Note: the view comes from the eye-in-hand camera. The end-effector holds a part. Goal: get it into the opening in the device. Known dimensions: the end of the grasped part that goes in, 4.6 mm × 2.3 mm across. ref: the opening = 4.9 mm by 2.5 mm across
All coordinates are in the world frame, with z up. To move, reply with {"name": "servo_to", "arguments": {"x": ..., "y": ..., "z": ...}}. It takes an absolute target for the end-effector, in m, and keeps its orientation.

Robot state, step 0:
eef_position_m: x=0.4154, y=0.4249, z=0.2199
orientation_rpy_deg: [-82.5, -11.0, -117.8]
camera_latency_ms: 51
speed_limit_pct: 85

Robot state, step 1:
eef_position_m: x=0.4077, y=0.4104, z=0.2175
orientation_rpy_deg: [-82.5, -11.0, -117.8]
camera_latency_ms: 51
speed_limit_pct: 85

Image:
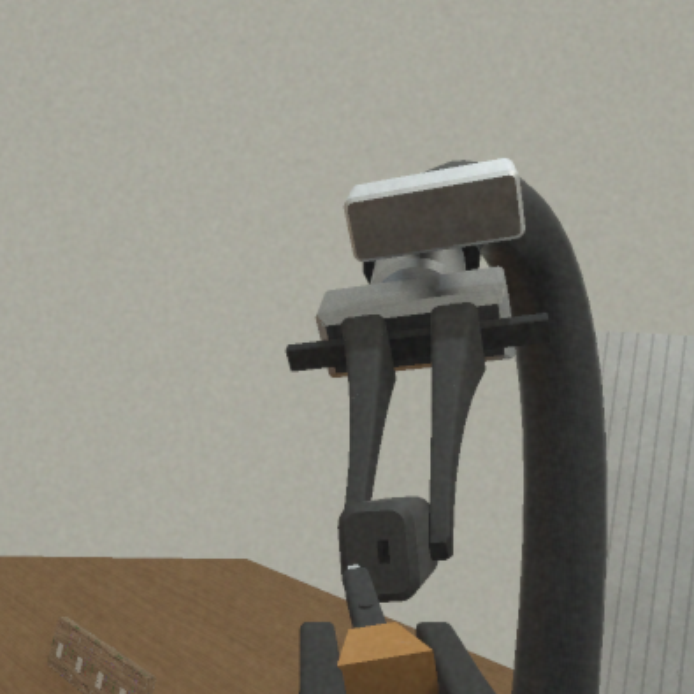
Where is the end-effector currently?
x=0.4077, y=0.4104, z=0.2175
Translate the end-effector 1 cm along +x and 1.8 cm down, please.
{"name": "servo_to", "arguments": {"x": 0.4177, "y": 0.4104, "z": 0.1995}}
